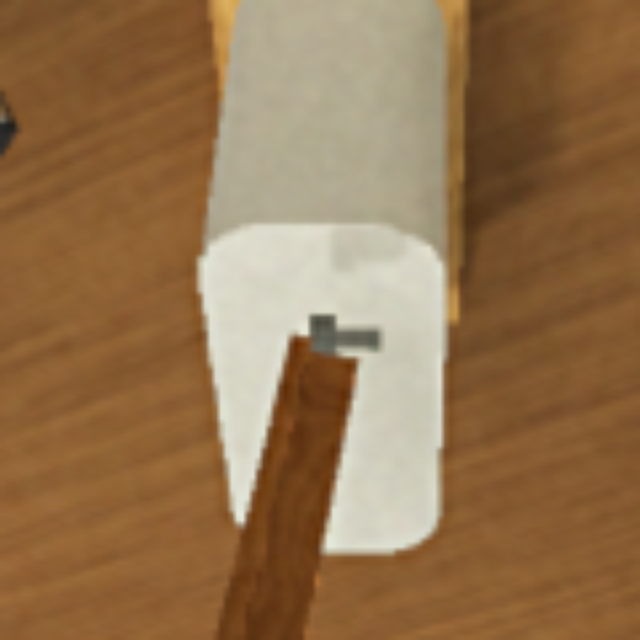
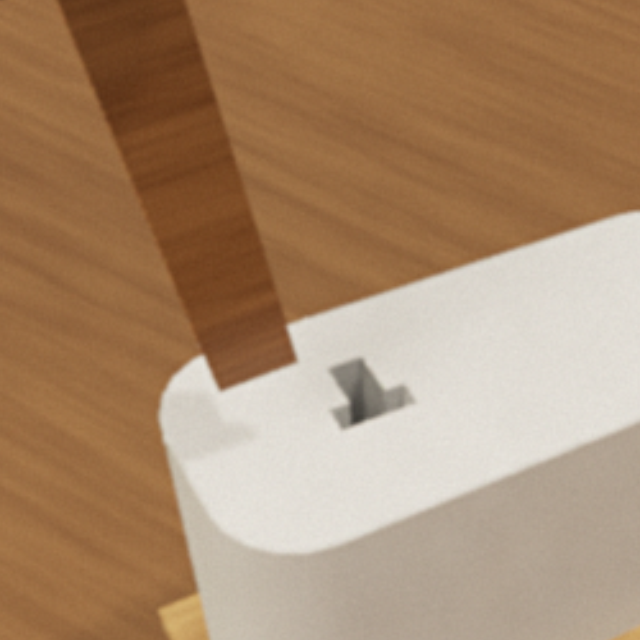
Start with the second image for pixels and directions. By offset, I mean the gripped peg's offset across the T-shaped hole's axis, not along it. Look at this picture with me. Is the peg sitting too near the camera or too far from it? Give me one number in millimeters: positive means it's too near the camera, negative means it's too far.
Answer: +5.8 mm
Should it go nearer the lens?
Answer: No
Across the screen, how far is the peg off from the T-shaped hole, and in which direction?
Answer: 11.2 mm to the left
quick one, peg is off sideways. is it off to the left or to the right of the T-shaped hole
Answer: to the left
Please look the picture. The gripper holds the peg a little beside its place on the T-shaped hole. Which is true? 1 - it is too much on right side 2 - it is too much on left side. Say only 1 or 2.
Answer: 2
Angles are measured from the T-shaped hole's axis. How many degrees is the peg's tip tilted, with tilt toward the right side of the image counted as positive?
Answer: 6.2°
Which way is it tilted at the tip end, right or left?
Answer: right
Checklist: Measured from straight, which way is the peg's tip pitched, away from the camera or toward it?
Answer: The tip is pitched 7.9° away from the camera.
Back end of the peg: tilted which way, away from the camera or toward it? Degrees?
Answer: Toward the camera, 7.9°
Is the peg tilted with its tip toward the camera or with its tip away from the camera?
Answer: It's tilted 7.9° with its tip away from the camera.
